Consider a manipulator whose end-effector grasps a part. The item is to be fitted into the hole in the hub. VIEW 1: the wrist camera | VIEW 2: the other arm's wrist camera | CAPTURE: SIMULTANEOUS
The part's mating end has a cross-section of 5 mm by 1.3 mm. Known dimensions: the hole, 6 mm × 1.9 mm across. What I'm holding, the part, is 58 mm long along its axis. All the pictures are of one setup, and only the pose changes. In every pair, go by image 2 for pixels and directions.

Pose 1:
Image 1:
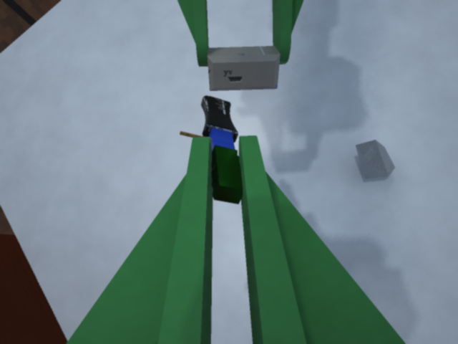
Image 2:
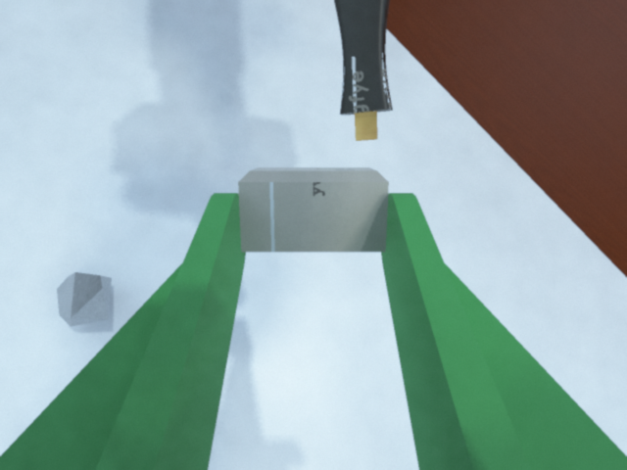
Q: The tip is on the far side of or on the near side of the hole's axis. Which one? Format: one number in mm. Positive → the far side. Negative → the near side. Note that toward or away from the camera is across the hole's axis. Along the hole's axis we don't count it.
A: 6

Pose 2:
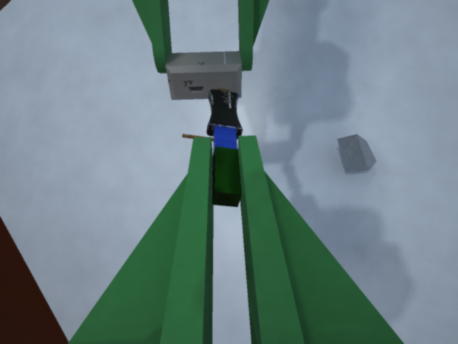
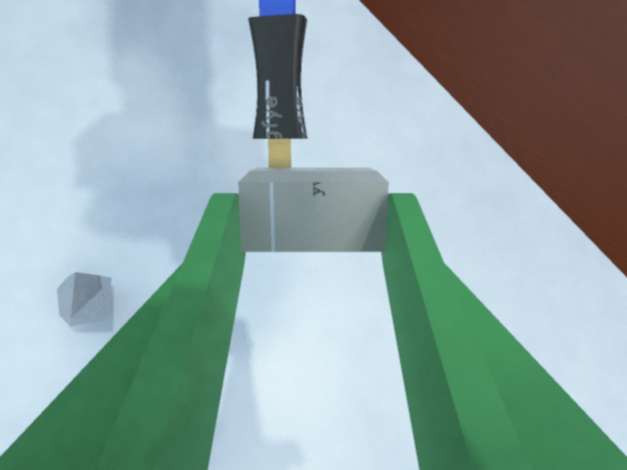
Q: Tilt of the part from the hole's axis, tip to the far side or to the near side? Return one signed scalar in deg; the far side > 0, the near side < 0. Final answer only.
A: 0.0
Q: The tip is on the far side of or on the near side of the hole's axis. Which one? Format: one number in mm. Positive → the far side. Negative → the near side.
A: 1

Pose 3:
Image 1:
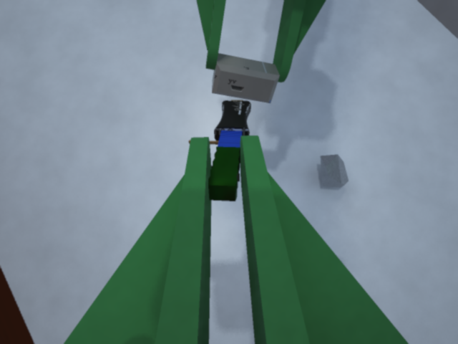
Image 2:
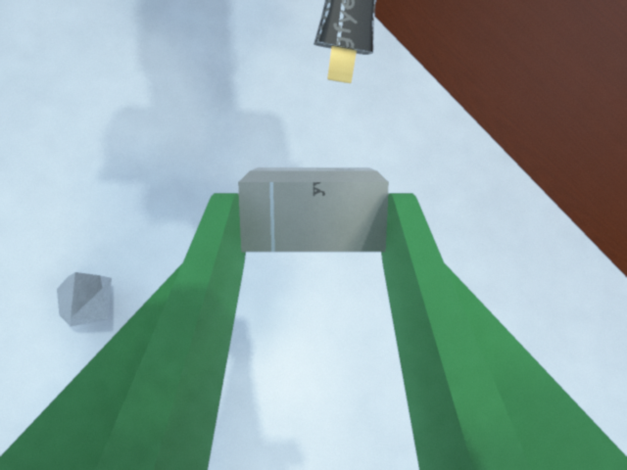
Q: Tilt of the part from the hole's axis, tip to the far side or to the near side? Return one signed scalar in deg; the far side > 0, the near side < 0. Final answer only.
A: 3.9
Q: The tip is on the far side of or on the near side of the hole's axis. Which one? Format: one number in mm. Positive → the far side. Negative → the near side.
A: -2

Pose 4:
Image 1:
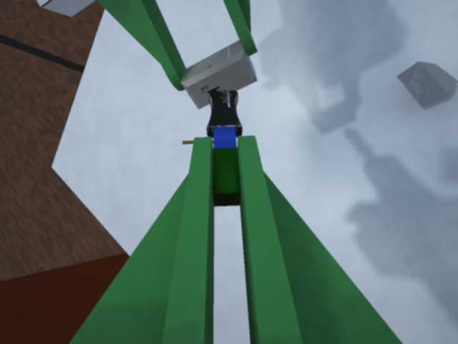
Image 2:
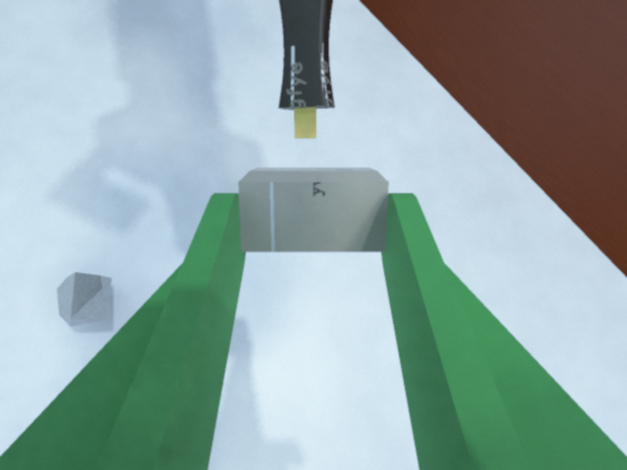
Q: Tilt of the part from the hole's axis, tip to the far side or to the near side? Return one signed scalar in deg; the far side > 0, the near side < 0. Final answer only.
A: 0.0
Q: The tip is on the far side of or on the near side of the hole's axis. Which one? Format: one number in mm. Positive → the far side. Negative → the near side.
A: -1

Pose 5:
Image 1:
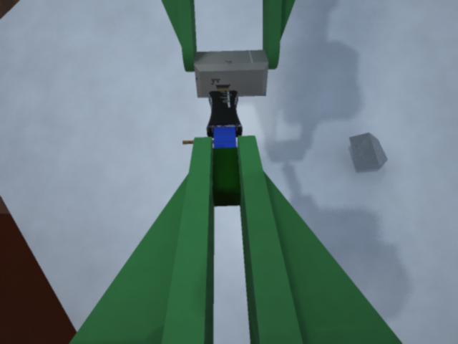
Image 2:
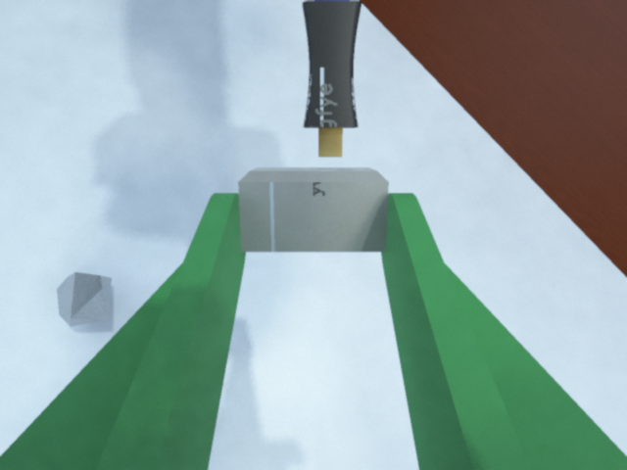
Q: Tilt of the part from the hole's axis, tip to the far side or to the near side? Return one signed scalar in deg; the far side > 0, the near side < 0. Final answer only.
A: 0.0
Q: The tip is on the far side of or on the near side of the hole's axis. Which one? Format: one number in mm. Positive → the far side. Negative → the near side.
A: 0

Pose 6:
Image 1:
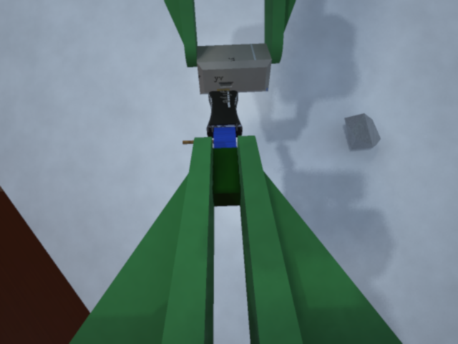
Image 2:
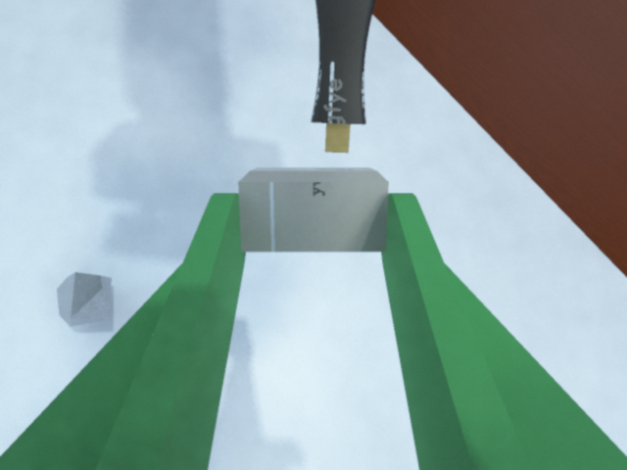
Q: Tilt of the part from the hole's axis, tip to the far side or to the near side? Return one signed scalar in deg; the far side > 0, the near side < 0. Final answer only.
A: 6.6
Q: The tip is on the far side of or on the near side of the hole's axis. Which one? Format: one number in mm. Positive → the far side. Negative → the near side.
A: 0
